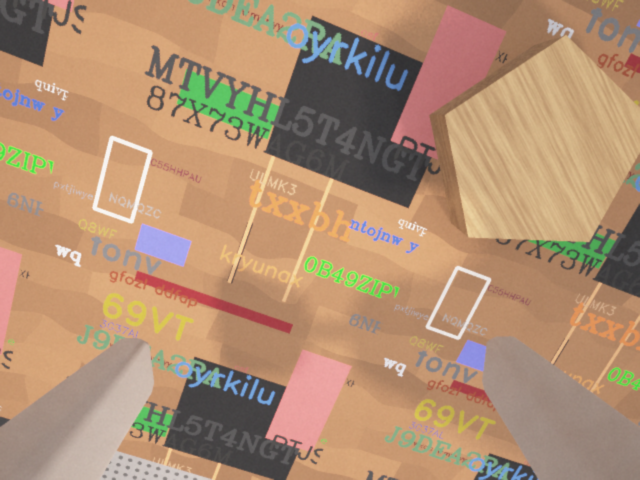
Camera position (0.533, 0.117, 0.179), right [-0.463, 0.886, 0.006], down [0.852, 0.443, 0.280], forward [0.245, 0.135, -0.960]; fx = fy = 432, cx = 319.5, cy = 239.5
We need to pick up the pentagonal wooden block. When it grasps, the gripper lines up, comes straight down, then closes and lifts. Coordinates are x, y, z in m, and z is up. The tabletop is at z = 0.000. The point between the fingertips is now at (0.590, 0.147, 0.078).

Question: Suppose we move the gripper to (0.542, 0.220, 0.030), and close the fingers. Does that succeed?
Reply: No.

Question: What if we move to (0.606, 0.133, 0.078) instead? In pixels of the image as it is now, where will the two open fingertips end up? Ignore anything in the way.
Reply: (80, 387) and (407, 385)

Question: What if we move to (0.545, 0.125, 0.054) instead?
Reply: (165, 163) and (476, 162)
